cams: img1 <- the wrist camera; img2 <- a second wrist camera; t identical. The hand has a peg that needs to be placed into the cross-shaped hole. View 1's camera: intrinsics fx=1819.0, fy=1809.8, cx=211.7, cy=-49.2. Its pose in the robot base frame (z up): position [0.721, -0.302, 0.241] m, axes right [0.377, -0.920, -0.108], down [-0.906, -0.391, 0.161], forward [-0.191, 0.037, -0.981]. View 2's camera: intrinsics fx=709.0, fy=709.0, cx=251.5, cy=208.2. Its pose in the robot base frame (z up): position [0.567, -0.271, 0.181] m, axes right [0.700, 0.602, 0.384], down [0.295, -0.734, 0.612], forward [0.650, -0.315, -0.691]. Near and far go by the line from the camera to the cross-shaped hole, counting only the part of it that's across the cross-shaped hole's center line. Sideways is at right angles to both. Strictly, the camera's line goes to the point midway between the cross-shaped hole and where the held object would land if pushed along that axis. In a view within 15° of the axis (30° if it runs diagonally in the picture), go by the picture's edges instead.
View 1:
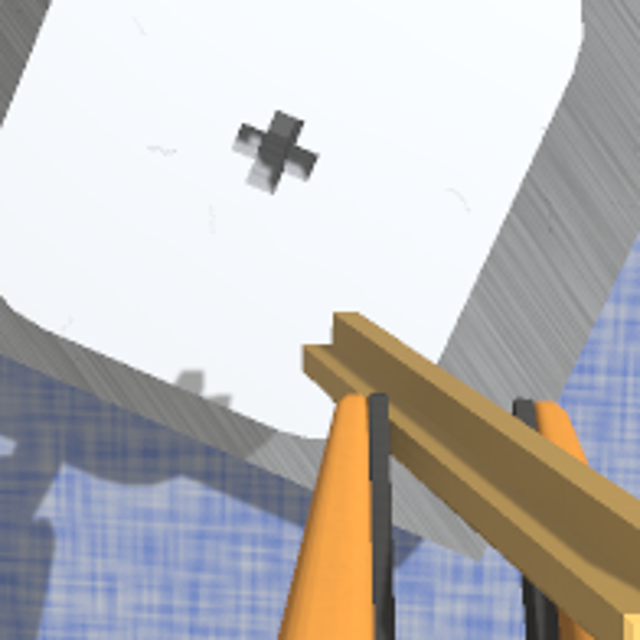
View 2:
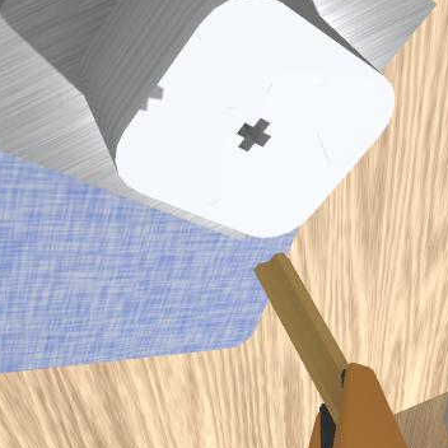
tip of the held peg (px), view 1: [343, 355]
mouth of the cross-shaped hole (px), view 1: [274, 152]
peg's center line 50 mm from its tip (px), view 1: [553, 520]
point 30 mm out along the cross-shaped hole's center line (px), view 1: [249, 244]
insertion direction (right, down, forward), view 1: [0.11, -0.16, 0.98]
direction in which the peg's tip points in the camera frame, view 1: [-0.17, 0.03, 0.98]
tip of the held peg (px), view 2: [270, 262]
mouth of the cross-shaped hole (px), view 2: [254, 135]
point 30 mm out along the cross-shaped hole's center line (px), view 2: [312, 216]
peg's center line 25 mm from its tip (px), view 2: [333, 376]
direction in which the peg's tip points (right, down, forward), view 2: [-0.44, -0.80, 0.41]
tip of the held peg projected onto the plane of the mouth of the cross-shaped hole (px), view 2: [211, 164]
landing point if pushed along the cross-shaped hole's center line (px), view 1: [355, 232]

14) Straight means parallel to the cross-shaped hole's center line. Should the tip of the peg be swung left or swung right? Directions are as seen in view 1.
It should be swung right.

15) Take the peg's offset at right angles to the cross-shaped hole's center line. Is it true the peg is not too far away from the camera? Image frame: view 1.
No

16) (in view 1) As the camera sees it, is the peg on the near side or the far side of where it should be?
the far side

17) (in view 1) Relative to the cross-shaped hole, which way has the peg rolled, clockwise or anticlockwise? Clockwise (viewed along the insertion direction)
anticlockwise

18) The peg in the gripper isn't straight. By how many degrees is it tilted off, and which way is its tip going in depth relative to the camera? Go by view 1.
14°, tip away from the camera

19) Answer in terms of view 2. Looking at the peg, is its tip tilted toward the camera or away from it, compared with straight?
toward

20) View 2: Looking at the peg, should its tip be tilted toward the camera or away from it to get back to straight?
away
